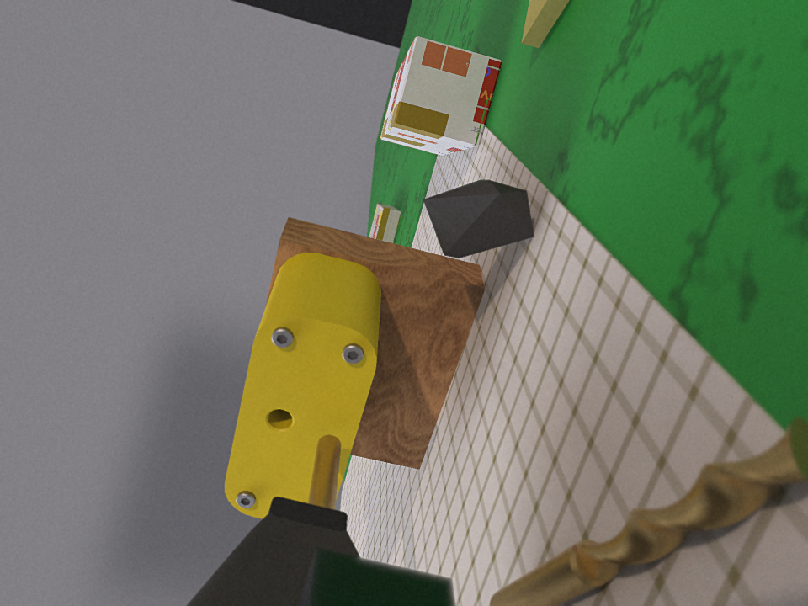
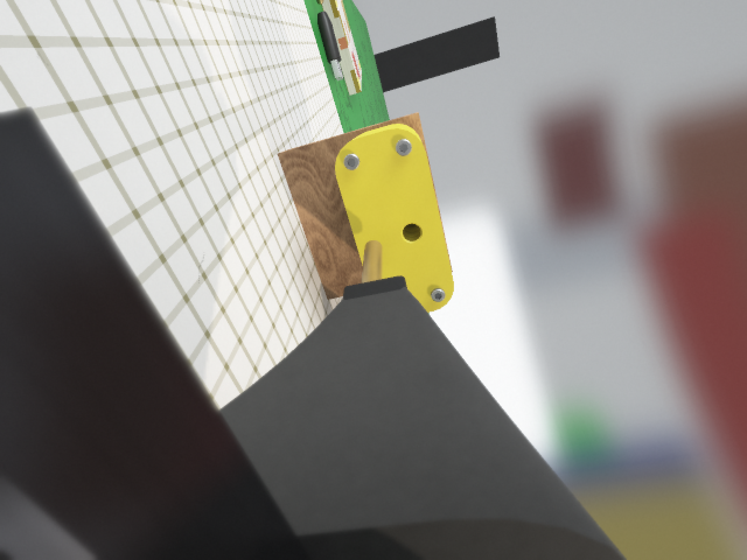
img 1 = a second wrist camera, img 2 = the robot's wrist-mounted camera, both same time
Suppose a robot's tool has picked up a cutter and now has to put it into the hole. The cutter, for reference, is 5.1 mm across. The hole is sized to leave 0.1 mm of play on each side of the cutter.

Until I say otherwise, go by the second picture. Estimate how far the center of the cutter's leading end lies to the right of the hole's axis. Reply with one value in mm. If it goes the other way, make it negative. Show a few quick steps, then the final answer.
Leading end at x=373, y=247, hole at x=411, y=233
Gap along the axis ≈ 4.5 mm
Pushed straight in, it lands at x=374, y=242
Its miss has a component of 36.2 px to the left
Scale that way ≈ 3.42 px/mm
Offset = 36.2 / 3.42 = 10.6 mm
=> -10.6

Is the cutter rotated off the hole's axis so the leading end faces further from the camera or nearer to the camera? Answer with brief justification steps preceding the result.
Leading end at x=373, y=247
10 mm back along its center line: x=372, y=264
If it were straight, that would be at x=370, y=259
The difference has a component of 4.7 px further from the camera
At about 3.55 px/mm, that's 4.7 / 3.55 = 1.3 mm
Its rear end leans asin(1.3 / 10) = 7° that way, so its leading end points nearer to the camera
=> nearer

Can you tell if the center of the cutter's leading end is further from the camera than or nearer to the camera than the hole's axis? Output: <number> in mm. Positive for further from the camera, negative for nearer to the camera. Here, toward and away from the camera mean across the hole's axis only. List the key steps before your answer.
The second picture: leading end at x=373, y=247, hole at x=411, y=233
The first picture: leading end at x=329, y=444, hole at x=279, y=420
Let g be the gap along the axis, d the offset away from the second picture's camera, and s the offset to the right in the second picture
s ≈ -10.6 mm
In the second picture it looks 3.3 mm out along the axis: 0.28 g + 0.95 d + 0.15 s = 3.3
In the first picture it looks 2.6 mm out along the axis: 0.62 g - 0.75 d - 0.25 s = 2.6
Solving: g = 4.5 mm, d = 3.8 mm
=> 3.8

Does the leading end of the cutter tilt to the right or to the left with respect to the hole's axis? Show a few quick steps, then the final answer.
Leading end at x=373, y=247
10 mm back along its center line: x=372, y=264
If it were straight, that would be at x=370, y=259
The difference has a component of 1.9 px to the right
At about 3.79 px/mm, that's 1.9 / 3.79 = 0.5 mm
Its rear end leans asin(0.5 / 10) = 3° that way, so its leading end points to the left
=> left
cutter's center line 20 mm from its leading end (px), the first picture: x=322, y=500
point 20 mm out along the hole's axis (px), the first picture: x=263, y=484
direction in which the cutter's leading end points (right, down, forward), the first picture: [-0.03, -0.34, 0.94]
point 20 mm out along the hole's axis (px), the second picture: x=413, y=256
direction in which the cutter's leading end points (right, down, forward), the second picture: [0.03, -0.51, 0.86]
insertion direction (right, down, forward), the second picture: [0.07, -0.39, 0.92]
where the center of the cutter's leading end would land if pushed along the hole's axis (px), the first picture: x=331, y=430

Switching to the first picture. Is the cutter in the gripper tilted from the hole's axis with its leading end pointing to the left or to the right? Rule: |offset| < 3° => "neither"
neither
